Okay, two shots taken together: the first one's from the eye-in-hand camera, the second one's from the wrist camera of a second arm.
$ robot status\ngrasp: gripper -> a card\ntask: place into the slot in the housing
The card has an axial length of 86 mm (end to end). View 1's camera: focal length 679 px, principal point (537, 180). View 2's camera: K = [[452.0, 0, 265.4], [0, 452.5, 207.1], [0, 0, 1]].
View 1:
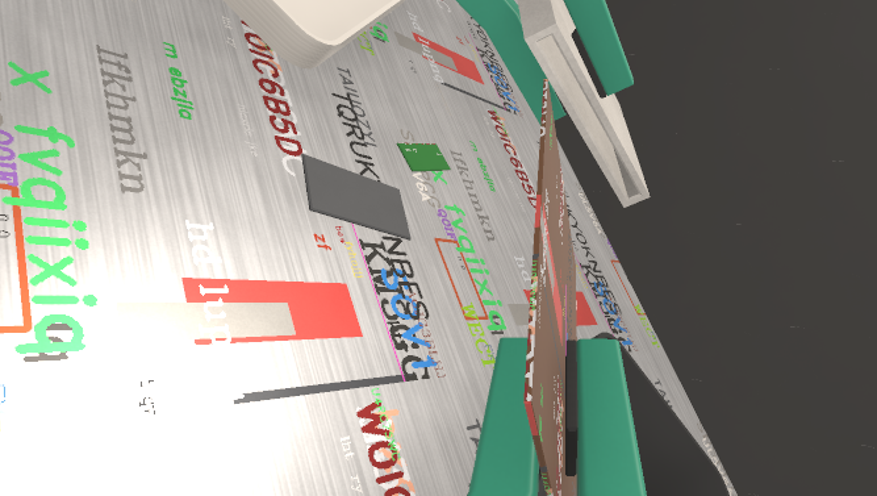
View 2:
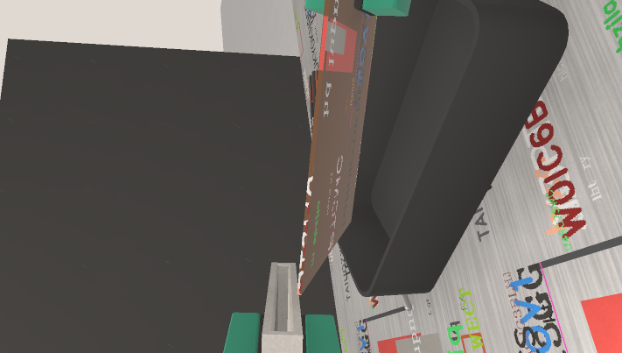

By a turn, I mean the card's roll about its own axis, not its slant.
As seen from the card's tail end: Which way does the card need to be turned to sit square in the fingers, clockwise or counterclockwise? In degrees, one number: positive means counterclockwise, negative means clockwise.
-8
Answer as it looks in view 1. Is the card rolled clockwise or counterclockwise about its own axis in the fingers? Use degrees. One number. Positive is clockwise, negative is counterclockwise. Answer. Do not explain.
-8
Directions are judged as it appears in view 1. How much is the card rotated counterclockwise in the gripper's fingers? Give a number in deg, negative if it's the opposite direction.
8
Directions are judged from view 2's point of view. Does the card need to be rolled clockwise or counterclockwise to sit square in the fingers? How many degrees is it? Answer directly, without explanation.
Clockwise, 8°
